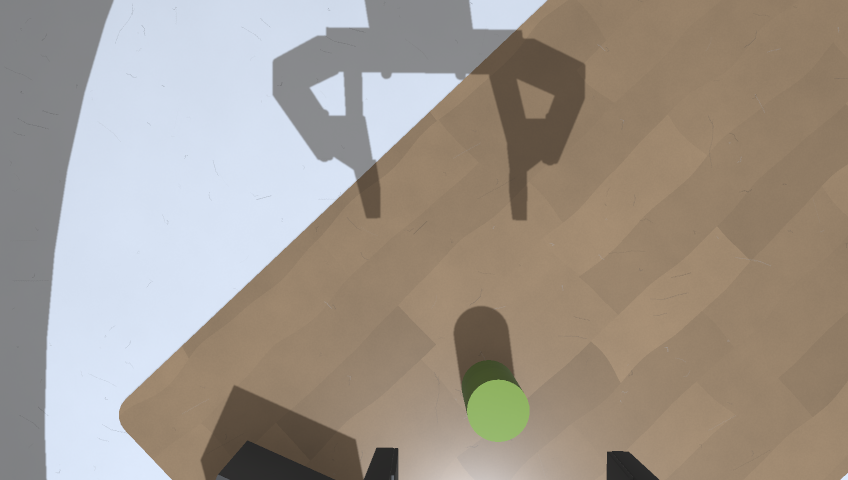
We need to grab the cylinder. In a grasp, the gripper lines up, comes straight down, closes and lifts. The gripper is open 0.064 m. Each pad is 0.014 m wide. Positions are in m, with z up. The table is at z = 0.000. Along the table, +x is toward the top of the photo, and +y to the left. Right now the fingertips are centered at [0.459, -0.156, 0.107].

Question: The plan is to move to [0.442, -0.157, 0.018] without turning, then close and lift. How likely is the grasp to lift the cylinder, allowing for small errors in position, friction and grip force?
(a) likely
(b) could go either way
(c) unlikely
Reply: b

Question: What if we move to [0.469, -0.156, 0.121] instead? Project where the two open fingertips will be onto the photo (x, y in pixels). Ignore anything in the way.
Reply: [395, 460] and [624, 463]

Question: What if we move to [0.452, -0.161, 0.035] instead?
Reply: [418, 411] and [560, 413]

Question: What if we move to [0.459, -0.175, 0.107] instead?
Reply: [461, 470] and [669, 474]

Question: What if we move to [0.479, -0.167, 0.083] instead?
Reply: [433, 382] and [613, 385]

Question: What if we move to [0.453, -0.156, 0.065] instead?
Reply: [404, 437] and [568, 440]

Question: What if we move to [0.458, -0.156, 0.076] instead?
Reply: [403, 434] and [576, 436]

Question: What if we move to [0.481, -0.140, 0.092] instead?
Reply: [356, 384] and [545, 387]
